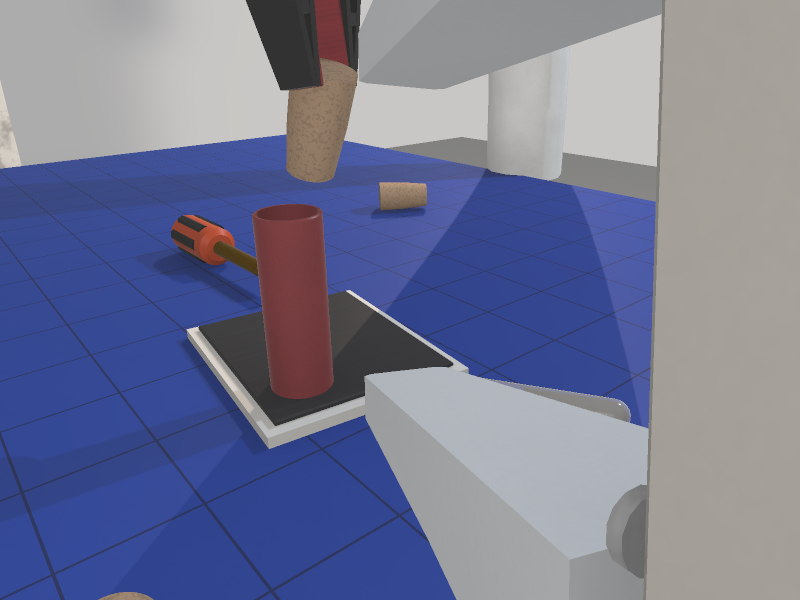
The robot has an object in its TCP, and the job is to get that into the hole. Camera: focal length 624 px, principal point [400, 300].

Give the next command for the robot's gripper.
Tilt the object's upper end 11° left and 16° away from the camera, pivoting on its tip. Shift the object 8.2 mm left and 14.9 mm towards the camera. Then guide it straight in.
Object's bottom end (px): [310, 170]
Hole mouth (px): [287, 212]
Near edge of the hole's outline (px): [287, 220]
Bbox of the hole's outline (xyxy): [255, 204, 318, 220]
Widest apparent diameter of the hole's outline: 63 px
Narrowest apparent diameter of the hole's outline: 16 px
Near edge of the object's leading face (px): [310, 181]
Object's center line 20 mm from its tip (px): [318, 111]
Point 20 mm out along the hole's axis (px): [281, 145]
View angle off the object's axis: 64°
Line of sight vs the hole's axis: 75°
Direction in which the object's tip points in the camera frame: [-0.21, 0.78, 0.59]
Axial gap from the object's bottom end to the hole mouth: 9.4 mm
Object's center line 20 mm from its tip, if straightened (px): [305, 106]
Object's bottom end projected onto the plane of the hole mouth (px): [312, 199]
